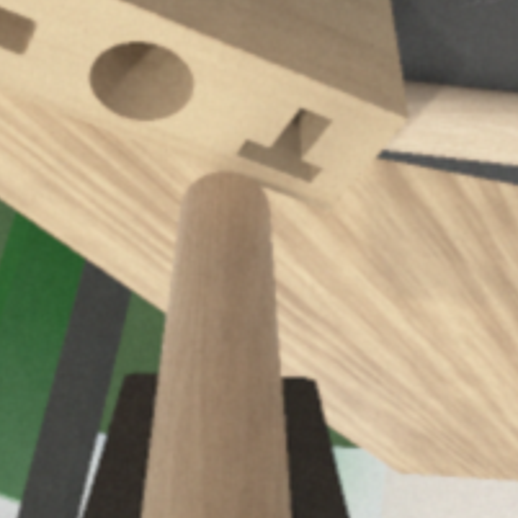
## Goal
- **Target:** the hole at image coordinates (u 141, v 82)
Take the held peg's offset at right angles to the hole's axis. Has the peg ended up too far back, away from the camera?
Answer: Yes
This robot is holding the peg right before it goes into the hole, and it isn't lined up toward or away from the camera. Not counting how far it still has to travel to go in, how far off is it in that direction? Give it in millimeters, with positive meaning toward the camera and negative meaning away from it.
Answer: -33.2 mm
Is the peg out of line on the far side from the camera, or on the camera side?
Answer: On the far side from the camera, 33.2 mm.
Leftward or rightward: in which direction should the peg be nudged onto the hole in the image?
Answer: Leftward
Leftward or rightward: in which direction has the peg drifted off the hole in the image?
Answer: Rightward
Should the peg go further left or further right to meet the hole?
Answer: left
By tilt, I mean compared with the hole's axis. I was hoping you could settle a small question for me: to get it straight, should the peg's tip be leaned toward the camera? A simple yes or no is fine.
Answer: Yes
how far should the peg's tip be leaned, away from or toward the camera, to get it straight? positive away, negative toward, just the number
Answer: -21°
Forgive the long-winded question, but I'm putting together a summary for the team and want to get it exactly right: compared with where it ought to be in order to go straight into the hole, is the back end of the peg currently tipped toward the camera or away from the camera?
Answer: Toward
